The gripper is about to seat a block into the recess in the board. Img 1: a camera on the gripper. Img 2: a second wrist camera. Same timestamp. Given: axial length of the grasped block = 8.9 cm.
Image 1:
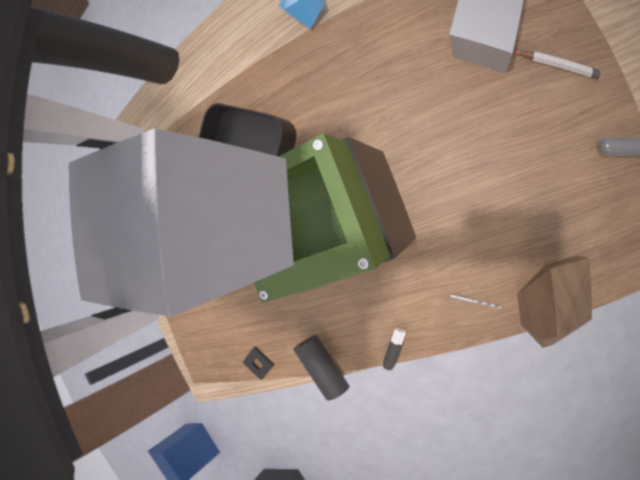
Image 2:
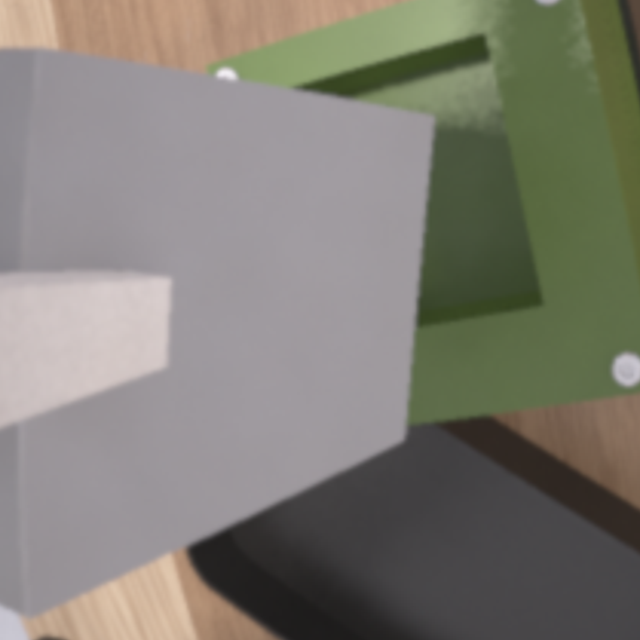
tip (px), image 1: (244,215)
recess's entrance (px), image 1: (292,214)
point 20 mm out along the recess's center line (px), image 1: (275,217)
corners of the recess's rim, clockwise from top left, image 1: (245,191), (314,155), (347,242), (273,269)
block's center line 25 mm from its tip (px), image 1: (217,217)
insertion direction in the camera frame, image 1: [0.41, -0.13, 0.90]
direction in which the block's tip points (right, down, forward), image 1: [0.34, -0.09, 0.94]
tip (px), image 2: (280,260)
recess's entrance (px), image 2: (389,196)
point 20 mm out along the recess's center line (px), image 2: (345,205)
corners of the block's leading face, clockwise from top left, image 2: (173,99), (436,116), (405,439), (154,383)
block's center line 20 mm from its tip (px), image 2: (215,267)
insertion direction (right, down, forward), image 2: [0.31, -0.18, 0.93]
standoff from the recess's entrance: 38 mm
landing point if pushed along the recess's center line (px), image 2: (372,235)
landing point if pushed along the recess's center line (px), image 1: (280,210)
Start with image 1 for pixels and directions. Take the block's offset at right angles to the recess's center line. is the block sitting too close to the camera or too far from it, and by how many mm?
too far from the camera, 8 mm
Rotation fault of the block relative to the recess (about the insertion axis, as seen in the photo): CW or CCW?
CW
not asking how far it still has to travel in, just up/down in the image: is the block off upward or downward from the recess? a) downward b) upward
b
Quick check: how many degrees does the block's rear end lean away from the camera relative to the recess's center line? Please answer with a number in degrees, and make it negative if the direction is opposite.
-5
